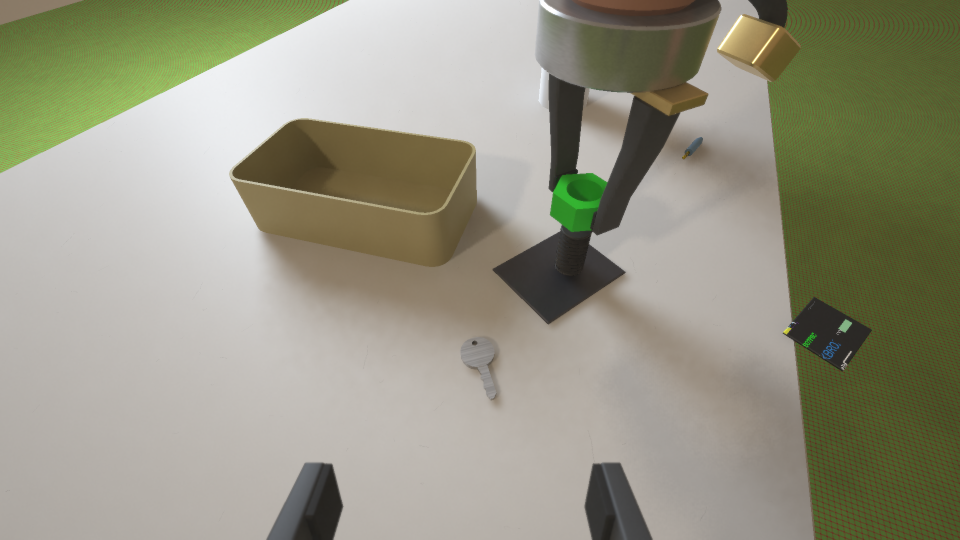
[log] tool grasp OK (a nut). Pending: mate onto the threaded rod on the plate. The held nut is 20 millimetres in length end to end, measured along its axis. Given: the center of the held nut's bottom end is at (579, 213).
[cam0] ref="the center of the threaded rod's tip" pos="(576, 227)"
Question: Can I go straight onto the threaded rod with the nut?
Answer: Yes. It's lined up and straight, so push it straight on.
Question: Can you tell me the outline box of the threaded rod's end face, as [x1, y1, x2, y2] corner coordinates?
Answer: [562, 218, 591, 237]
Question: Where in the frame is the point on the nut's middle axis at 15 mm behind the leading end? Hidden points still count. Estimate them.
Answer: (583, 196)
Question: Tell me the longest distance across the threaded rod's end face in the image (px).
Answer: 30
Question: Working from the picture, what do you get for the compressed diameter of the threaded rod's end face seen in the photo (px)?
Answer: 19
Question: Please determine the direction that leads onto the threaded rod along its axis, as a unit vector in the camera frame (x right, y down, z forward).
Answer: [0.01, 0.67, 0.74]
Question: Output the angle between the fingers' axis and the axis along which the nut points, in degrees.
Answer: 0
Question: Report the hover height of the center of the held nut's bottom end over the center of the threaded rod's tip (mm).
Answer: 14.2
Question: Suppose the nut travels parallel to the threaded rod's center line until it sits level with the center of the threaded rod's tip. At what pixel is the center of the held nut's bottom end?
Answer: (576, 227)
